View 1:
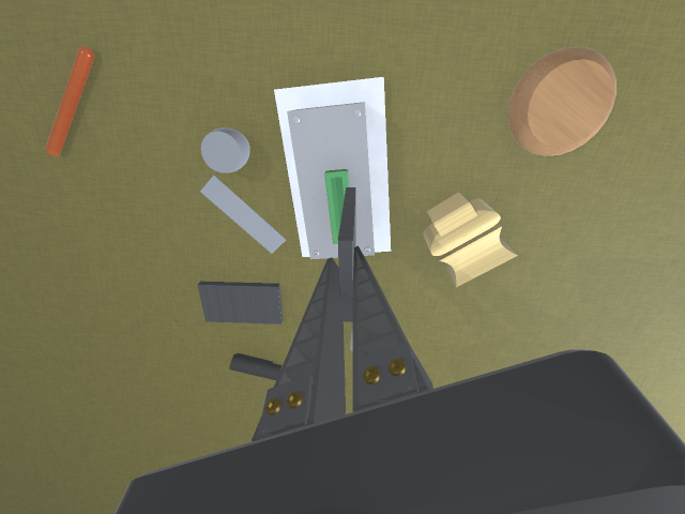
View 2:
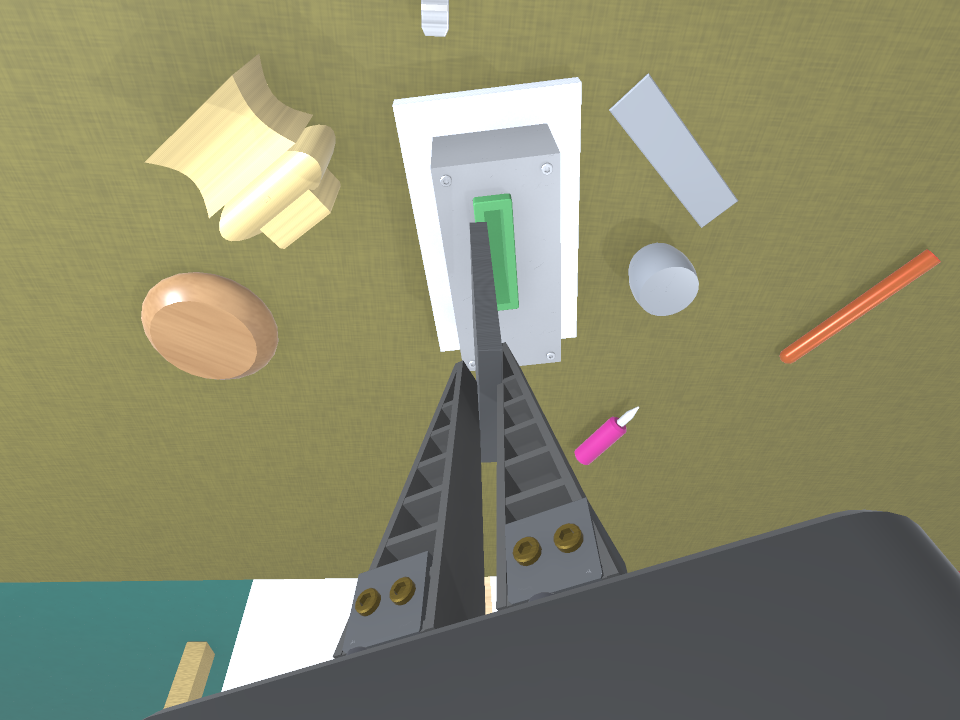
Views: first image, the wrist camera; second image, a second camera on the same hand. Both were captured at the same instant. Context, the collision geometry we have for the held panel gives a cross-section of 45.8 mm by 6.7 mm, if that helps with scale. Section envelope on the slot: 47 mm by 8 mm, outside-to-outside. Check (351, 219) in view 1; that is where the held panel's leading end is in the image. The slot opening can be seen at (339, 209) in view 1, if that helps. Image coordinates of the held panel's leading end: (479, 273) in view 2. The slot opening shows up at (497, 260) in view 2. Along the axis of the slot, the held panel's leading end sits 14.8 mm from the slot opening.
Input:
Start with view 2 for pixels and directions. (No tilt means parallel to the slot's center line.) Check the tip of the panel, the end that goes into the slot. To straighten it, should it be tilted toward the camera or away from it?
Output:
Toward the camera

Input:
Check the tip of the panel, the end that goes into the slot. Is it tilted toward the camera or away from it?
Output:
Away from it

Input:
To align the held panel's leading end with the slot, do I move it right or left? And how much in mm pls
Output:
Right, 8.5 mm

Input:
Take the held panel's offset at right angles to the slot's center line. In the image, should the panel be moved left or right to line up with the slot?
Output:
Right

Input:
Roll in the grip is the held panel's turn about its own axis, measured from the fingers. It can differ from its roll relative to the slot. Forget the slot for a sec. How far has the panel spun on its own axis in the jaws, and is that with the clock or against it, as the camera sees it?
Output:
26 degrees with the clock

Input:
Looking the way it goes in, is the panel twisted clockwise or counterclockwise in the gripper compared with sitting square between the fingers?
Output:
It's twisted clockwise in the gripper.

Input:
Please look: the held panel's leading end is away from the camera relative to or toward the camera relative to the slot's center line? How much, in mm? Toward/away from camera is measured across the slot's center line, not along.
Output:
Toward, 3.3 mm

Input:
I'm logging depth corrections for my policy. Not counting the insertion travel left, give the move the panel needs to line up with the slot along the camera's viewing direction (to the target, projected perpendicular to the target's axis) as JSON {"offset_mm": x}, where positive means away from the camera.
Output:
{"offset_mm": 3.3}

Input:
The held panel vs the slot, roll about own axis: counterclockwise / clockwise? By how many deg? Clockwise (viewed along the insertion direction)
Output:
Clockwise, 5°

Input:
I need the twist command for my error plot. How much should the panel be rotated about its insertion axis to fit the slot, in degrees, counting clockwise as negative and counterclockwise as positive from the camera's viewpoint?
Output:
5°
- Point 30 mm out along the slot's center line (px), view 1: (336, 223)
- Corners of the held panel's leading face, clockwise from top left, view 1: (345, 187), (356, 187), (356, 249), (346, 249)
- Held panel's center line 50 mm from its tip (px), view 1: (348, 252)
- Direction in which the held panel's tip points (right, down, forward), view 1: [0.05, -0.47, 0.88]
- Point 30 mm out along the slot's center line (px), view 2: (503, 298)
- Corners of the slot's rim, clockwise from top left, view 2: (483, 211), (503, 209), (510, 303), (493, 304)
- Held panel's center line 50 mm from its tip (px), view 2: (485, 346)
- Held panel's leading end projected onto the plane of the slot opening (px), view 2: (477, 255)
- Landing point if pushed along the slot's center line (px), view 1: (351, 212)

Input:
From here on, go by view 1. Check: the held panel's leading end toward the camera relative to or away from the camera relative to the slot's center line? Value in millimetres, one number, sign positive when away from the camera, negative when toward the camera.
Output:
+1.2

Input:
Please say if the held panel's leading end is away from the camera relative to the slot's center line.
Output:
Yes
